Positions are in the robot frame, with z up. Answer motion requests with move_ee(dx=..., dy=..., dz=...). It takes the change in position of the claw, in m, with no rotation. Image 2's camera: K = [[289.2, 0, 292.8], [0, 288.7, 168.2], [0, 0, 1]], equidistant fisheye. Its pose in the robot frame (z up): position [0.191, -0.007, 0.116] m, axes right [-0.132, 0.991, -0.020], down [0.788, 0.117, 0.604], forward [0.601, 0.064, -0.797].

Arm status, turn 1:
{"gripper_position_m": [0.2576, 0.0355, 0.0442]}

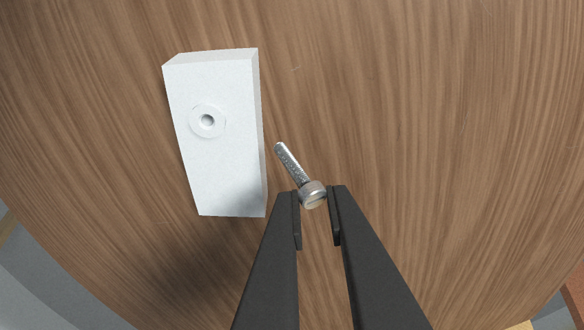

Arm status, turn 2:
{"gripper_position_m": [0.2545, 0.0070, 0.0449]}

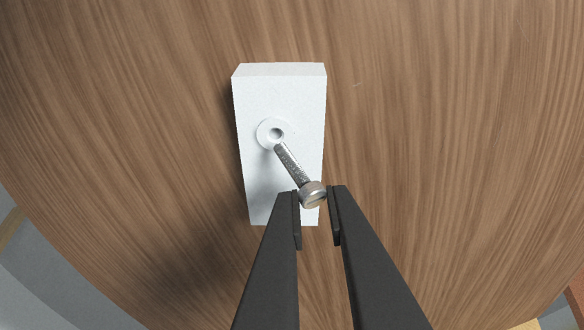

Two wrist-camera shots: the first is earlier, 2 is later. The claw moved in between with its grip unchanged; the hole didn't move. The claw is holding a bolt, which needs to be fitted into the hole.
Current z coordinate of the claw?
0.0449
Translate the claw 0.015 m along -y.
move_ee(dx=0.0000, dy=-0.0150, dz=0.0000)
